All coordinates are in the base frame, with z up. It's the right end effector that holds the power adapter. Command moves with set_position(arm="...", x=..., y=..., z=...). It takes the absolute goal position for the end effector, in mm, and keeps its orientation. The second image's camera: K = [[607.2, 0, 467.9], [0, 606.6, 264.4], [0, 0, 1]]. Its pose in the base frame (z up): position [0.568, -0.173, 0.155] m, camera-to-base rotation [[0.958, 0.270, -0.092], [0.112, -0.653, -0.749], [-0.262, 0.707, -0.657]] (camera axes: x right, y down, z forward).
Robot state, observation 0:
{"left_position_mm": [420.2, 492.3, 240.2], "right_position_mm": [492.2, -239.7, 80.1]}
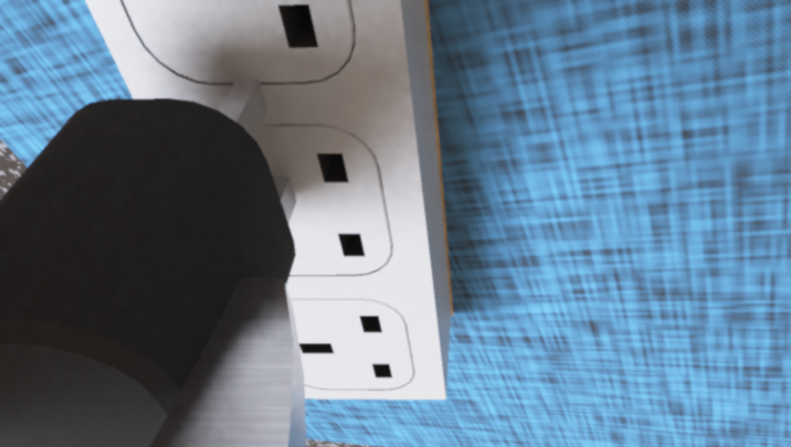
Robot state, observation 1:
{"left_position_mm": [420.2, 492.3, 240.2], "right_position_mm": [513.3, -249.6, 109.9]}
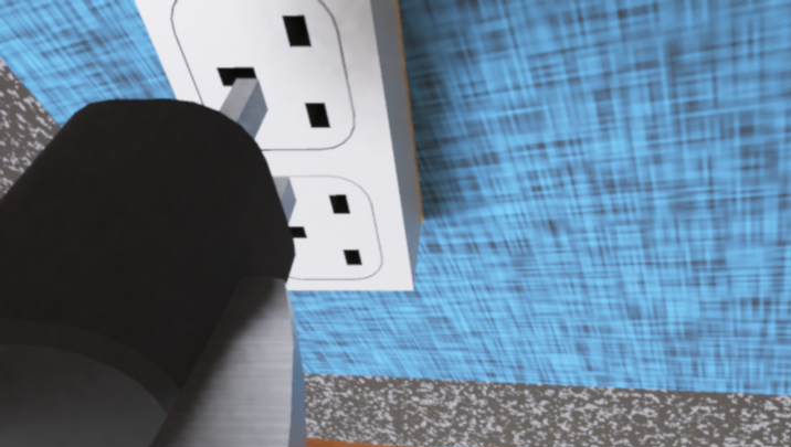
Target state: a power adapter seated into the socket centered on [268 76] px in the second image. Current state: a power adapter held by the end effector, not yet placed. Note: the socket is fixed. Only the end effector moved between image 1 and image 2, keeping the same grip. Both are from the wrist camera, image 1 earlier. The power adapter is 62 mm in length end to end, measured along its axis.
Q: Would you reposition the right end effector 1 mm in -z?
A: set_position(arm="right", x=513.3, y=-249.6, z=108.9)
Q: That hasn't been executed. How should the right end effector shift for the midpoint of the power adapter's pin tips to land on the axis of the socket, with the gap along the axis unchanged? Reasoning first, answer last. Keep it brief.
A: Now at [513.3, -249.6, 109.9]
Move by [-0.2, -5.0, 0.2]
x: 513.3 - 0.2 = 513.1
y: -249.6 - 5.0 = -254.6
z: 109.9 + 0.2 = 110.1
Answer: set_position(arm="right", x=513.1, y=-254.6, z=110.1)
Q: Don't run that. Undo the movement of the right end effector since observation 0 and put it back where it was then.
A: set_position(arm="right", x=492.2, y=-239.7, z=80.1)
